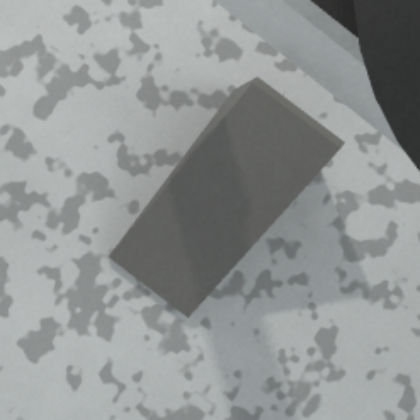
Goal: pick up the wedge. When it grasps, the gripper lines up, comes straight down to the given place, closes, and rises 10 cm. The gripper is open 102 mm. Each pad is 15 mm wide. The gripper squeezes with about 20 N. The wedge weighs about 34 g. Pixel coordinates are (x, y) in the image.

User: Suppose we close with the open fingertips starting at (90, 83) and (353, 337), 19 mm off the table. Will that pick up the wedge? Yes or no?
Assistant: Yes
